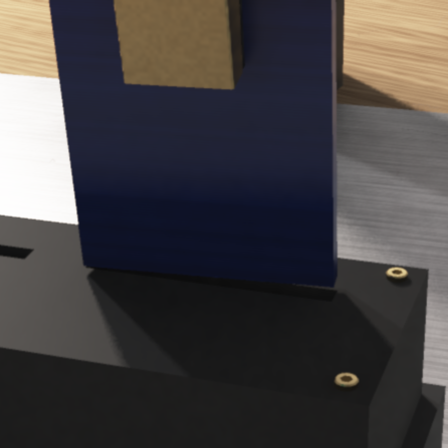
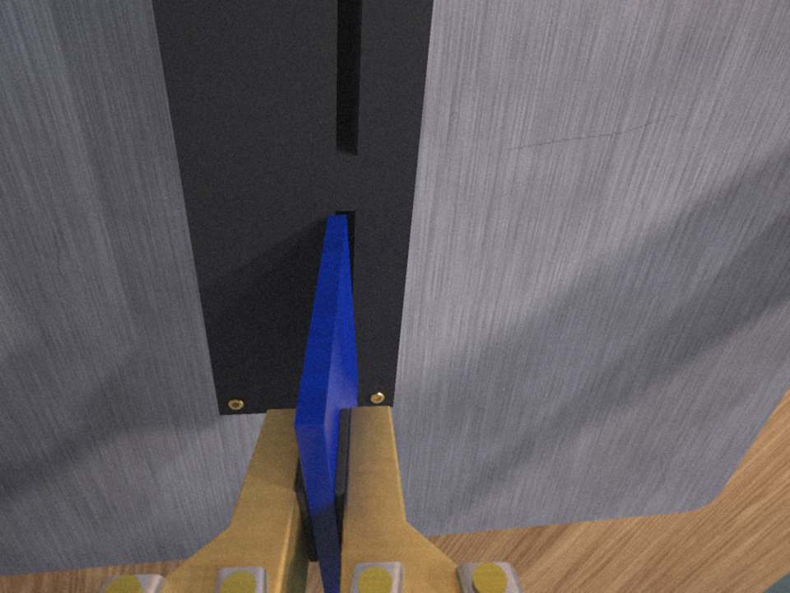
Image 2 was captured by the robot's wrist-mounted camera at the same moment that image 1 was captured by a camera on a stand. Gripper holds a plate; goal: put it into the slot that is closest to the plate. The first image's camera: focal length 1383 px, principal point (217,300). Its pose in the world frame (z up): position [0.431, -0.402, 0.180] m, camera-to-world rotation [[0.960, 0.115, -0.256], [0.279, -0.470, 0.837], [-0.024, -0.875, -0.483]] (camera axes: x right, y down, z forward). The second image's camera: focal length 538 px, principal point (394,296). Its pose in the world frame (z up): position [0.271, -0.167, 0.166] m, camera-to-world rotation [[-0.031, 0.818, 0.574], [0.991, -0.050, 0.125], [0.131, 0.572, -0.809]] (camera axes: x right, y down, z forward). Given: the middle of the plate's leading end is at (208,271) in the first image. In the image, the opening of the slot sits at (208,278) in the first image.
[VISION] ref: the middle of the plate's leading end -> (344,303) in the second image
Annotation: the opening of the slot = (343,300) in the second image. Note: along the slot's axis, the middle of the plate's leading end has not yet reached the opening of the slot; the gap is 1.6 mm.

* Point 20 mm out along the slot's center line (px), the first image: (206,190)
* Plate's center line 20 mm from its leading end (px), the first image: (202,186)
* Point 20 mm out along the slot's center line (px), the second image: (348,348)
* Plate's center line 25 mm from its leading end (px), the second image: (339,366)
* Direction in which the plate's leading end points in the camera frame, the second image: [-0.03, -0.57, 0.82]
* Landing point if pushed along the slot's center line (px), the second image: (344,300)
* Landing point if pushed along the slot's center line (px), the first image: (208,278)
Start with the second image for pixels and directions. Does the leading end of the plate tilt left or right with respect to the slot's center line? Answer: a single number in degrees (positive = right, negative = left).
6.0
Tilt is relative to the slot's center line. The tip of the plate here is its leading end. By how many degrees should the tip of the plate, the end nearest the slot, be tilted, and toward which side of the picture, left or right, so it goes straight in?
6.0° to the left
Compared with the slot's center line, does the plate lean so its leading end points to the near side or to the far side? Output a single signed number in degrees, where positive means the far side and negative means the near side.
0.4
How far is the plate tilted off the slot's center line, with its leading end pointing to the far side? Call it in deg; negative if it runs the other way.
0.4
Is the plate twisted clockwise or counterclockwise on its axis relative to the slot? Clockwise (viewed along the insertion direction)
Counterclockwise
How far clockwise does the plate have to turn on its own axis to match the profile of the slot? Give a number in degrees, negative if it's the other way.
5.0
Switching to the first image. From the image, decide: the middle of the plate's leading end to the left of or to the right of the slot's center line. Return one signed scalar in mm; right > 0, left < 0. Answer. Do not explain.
0.0
